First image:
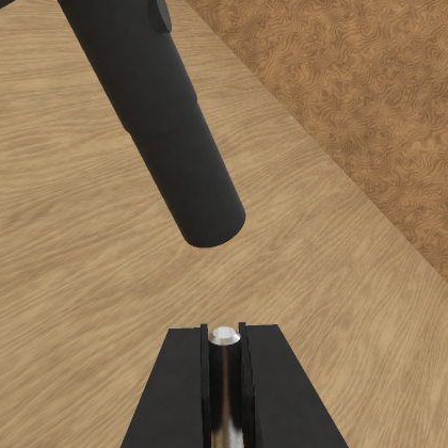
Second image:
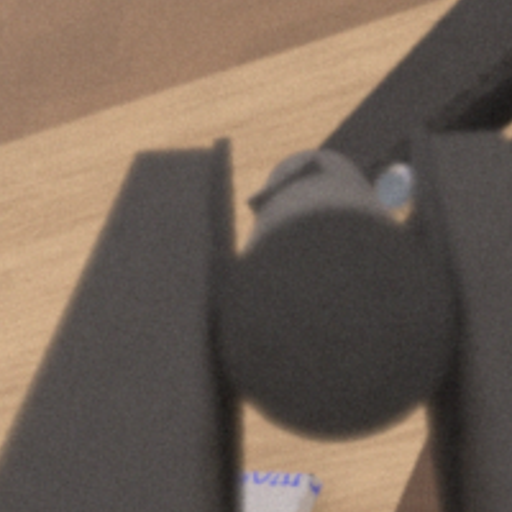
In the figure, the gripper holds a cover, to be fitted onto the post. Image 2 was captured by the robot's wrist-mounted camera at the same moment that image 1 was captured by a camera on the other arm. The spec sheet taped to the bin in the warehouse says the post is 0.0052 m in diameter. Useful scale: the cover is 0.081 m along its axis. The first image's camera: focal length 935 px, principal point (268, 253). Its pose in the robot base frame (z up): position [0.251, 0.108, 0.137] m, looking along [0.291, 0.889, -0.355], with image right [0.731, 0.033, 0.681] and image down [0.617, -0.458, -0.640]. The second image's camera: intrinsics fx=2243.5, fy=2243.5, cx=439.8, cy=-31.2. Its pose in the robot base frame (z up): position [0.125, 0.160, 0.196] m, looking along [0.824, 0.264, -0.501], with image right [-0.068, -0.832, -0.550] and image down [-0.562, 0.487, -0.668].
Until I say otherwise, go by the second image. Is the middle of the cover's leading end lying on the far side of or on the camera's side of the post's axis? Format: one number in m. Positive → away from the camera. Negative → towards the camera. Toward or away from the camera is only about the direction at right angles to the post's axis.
0.000
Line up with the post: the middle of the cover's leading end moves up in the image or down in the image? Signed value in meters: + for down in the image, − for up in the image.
-0.001
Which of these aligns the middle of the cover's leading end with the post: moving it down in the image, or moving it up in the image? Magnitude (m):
Up, 0.001 m
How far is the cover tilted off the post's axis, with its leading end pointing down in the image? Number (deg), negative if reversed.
-5
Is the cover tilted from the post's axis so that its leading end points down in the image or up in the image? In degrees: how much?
Up, 5°
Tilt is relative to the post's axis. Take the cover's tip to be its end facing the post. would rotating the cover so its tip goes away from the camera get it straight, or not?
no
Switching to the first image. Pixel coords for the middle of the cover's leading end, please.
(214, 224)
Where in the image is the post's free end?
(224, 332)
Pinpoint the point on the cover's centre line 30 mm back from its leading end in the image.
(137, 64)
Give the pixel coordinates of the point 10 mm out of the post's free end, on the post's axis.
(222, 276)
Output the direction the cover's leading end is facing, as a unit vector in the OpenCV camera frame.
[0.28, 0.65, 0.70]
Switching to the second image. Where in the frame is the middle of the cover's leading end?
(315, 203)
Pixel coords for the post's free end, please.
(393, 190)
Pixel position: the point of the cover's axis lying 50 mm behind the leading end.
(326, 263)
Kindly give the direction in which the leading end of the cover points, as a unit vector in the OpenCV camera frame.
[-0.07, 0.02, 1.00]
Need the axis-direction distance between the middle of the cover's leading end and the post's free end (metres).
0.018 m
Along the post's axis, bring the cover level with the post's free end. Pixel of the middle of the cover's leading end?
(394, 202)
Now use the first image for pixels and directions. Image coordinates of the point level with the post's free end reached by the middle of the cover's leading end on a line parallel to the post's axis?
(217, 330)
